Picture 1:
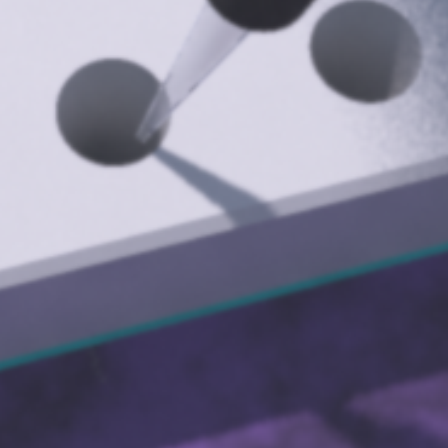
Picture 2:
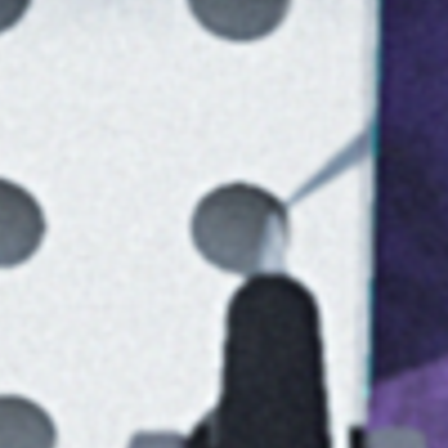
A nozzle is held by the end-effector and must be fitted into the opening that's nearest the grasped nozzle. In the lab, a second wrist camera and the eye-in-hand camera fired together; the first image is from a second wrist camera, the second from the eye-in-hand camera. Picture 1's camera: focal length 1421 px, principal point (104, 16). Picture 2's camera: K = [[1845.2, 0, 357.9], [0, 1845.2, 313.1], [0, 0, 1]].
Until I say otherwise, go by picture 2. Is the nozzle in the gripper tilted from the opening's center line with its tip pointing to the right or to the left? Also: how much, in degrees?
Left, 1 degree
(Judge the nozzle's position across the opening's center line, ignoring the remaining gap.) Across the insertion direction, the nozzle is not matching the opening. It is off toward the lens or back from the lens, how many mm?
Toward the lens, 2.6 mm.
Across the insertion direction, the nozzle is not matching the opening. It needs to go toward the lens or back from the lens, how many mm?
Back from the lens, 2.6 mm.
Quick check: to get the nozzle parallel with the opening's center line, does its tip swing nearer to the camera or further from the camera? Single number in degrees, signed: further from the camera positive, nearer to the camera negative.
-10
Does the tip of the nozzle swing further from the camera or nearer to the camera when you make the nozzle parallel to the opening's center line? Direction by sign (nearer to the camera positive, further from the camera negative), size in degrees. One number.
10
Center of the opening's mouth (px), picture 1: (113, 111)
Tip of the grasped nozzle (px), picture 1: (141, 136)
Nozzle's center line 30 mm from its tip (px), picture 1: (215, 33)
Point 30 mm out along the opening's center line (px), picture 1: (126, 3)
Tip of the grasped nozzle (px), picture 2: (272, 218)
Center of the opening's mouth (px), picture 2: (240, 229)
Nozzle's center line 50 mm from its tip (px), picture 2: (273, 341)
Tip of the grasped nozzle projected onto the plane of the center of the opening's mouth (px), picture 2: (273, 214)
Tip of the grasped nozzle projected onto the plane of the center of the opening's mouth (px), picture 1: (141, 139)
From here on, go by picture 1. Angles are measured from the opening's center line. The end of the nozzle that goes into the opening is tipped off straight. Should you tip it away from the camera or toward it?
away
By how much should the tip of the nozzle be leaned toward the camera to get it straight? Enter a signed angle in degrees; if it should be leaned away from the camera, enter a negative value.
-2°
